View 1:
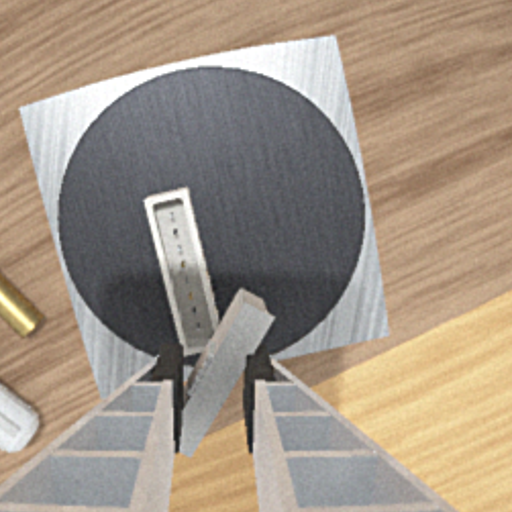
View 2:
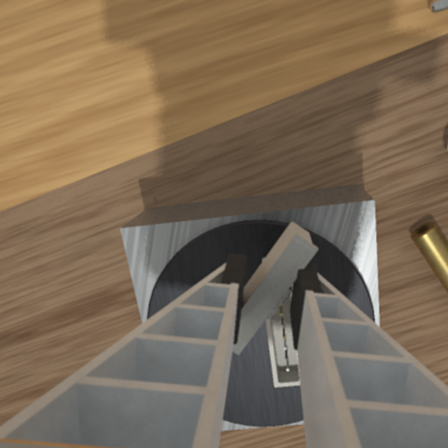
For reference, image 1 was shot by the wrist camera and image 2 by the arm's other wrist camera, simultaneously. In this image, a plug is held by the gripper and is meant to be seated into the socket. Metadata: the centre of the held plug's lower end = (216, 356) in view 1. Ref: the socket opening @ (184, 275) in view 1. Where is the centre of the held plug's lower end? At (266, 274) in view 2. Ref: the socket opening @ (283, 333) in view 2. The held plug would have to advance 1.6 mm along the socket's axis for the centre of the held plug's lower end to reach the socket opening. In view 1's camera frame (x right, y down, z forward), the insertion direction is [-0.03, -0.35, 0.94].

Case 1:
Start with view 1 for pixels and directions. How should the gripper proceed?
Turn the plug 41° anticlockwise, as seen from its rear end. Shift the plug 7.6 mm to the left and 20.4 mm toward the top of the picture. Then guide it straight in.
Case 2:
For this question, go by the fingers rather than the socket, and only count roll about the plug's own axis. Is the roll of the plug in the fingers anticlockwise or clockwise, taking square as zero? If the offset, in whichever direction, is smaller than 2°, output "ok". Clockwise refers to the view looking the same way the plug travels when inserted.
Clockwise
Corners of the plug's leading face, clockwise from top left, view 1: (240, 287), (264, 300), (193, 420), (171, 409)
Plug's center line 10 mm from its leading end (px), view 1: (216, 370)
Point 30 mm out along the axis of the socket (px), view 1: (181, 303)
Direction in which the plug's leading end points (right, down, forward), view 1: [0.00, -0.36, 0.93]
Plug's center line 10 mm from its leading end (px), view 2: (266, 286)
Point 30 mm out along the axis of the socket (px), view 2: (282, 384)
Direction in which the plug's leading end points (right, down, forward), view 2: [0.00, -0.36, 0.93]
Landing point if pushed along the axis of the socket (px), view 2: (266, 272)
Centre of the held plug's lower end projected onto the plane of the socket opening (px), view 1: (216, 354)
